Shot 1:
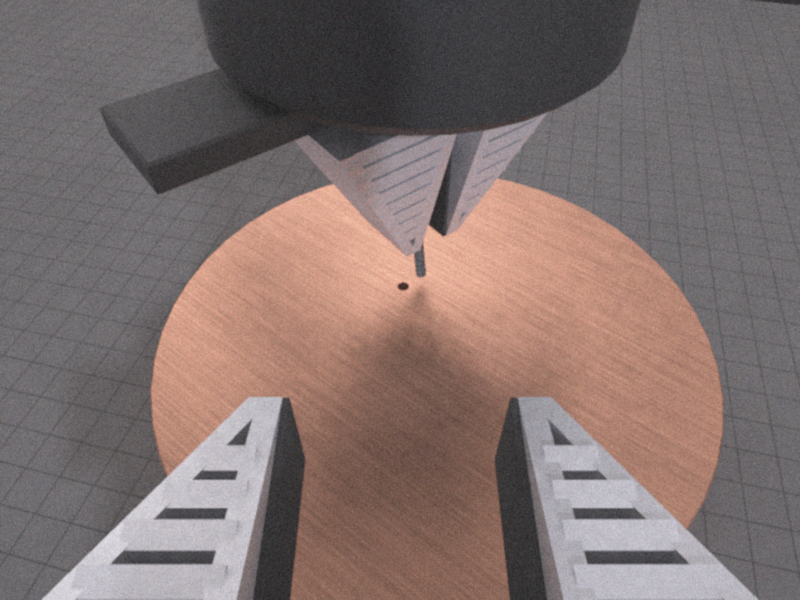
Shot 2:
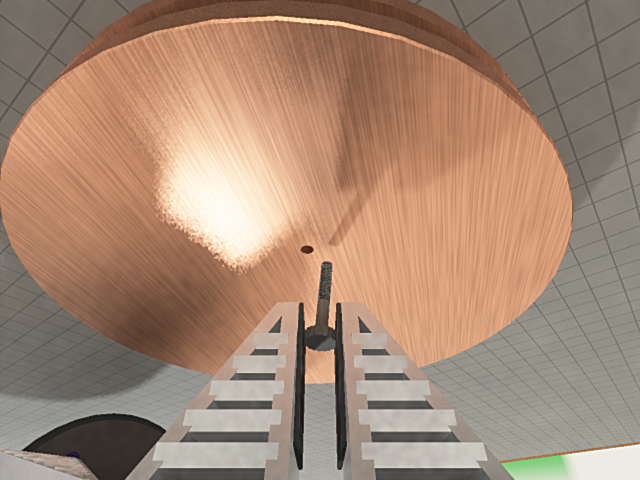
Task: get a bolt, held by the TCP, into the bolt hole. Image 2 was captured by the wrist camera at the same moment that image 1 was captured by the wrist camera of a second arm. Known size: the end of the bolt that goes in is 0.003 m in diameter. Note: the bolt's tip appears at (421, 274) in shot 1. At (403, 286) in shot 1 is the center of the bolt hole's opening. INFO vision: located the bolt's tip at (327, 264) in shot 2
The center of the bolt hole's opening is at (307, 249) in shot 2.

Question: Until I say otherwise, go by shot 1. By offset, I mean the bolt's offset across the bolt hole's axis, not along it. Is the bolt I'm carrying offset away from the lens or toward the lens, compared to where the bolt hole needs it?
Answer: It's offset away from the lens.
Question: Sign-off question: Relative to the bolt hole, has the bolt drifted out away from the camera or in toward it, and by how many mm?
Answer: Out away from the camera, 2 mm
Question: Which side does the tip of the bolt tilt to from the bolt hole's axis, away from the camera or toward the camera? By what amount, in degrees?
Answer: Away, 0.5 deg
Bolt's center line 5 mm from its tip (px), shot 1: (419, 261)
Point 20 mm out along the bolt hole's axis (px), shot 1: (403, 234)
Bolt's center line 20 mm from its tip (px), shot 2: (320, 334)
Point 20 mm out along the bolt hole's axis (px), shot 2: (305, 319)
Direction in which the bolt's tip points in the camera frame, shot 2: [0.08, -0.72, 0.69]
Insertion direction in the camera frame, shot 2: [0.00, -0.76, 0.65]
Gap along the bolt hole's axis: 3 mm
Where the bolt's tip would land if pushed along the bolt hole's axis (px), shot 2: (326, 254)
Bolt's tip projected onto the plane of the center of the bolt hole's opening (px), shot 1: (420, 282)
